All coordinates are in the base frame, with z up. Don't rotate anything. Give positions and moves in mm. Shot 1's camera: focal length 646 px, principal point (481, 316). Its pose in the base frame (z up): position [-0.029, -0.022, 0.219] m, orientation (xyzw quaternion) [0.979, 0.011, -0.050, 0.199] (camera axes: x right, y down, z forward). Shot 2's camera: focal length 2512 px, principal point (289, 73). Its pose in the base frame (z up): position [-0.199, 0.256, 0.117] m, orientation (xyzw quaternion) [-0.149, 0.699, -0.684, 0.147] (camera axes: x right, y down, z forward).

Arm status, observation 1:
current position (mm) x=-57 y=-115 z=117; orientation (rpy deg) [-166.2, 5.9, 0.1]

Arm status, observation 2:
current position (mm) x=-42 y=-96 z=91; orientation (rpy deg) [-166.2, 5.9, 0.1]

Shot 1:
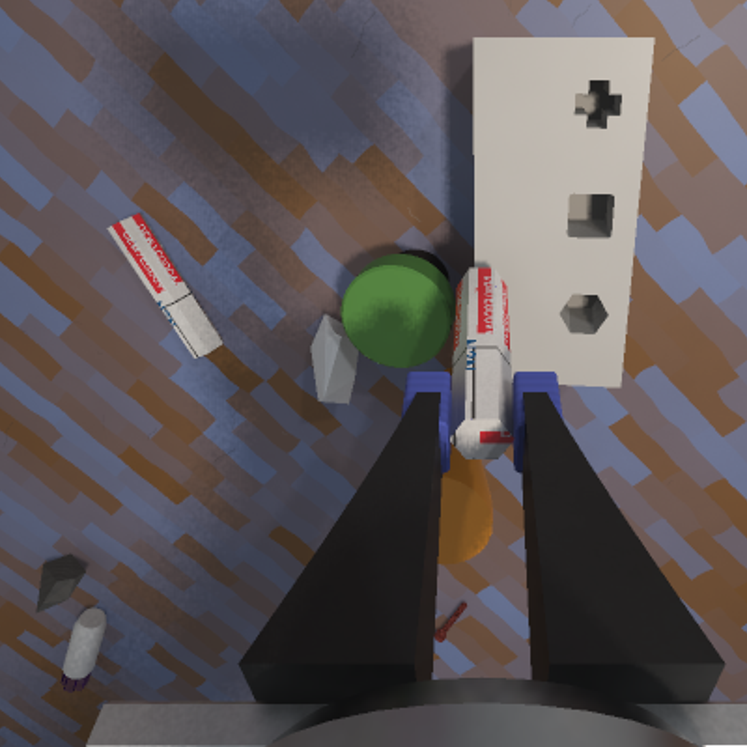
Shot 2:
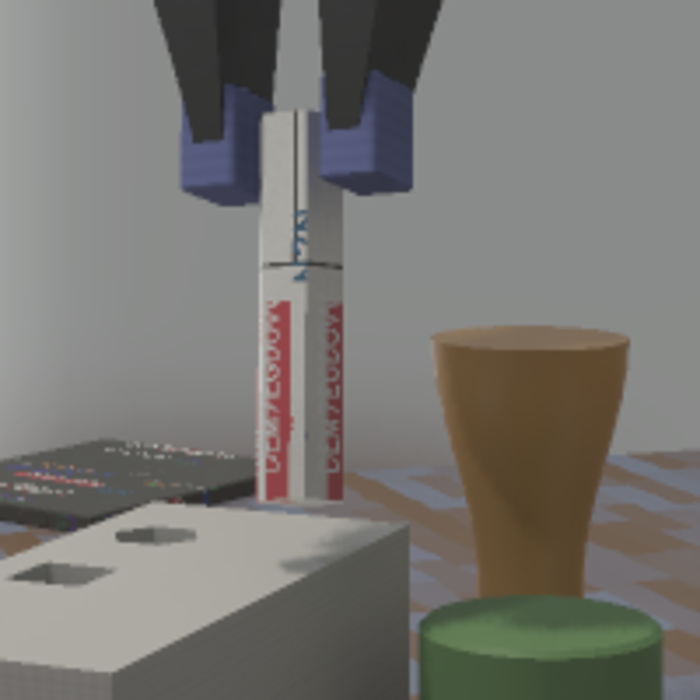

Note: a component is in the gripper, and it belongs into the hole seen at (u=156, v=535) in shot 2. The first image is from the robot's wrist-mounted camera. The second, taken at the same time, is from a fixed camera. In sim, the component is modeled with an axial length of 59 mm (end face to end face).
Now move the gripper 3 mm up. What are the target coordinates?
x=-42 y=-96 z=94

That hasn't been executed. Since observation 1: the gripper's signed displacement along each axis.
x=15 y=19 z=-26

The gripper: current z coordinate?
91 mm
